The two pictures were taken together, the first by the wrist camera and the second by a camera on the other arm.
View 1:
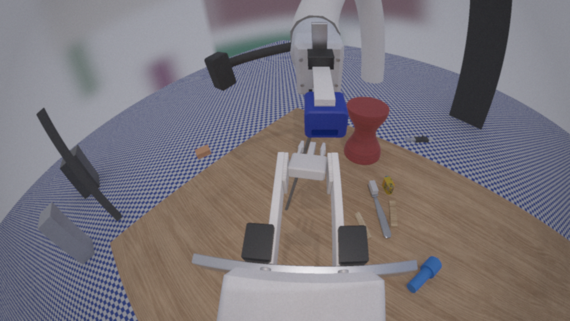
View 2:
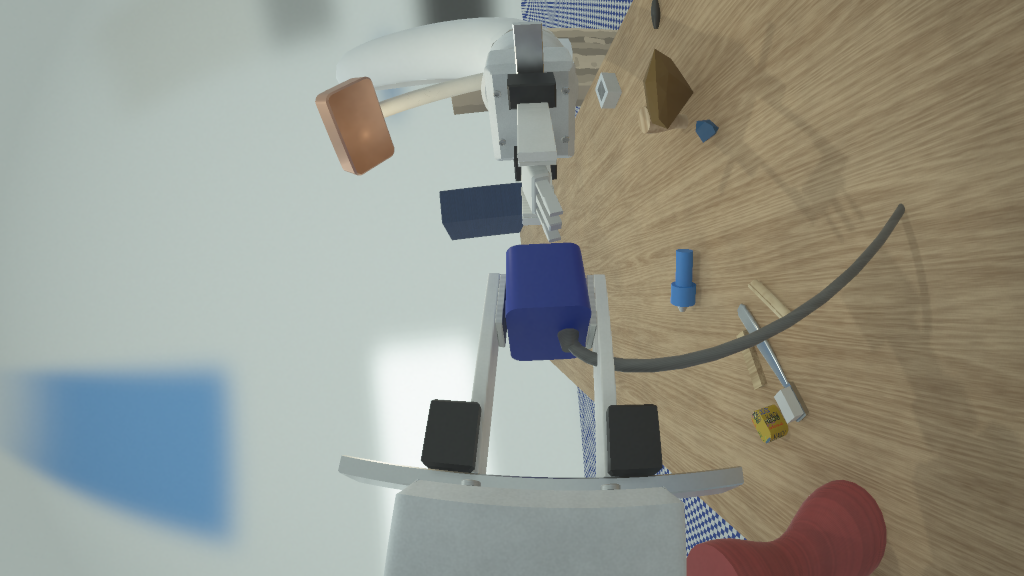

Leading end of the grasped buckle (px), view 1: (313, 144)
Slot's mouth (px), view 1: (324, 132)
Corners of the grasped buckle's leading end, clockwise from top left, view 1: (301, 140), (325, 142), (324, 148), (301, 146)
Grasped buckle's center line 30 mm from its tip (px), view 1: (307, 167)
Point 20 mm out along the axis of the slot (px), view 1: (326, 150)
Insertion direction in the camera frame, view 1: [0.08, -0.76, 0.64]
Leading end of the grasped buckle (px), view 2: (555, 227)
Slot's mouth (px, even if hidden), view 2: (560, 270)
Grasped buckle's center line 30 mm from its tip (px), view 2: (534, 180)
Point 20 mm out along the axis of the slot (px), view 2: (556, 237)
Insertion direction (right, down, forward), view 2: [0.00, 0.77, -0.63]
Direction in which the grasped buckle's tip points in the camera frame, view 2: [0.26, 0.82, -0.51]
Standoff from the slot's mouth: 15.2 mm
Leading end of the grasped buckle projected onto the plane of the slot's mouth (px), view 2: (559, 253)
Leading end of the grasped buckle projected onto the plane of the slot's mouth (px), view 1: (312, 131)

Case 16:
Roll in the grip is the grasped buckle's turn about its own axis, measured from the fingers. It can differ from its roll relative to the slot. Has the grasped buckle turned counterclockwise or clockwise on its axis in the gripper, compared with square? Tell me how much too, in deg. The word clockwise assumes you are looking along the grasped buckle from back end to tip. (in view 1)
Clockwise, 1 deg

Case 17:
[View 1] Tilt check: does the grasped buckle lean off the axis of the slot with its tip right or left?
Right

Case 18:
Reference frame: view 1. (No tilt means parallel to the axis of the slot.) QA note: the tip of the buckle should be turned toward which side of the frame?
Left

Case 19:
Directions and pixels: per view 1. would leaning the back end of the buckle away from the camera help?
yes

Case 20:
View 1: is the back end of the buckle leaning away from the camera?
no

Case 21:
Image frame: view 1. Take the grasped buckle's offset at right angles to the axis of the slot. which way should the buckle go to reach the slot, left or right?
right

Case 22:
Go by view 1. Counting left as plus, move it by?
-10.0 mm
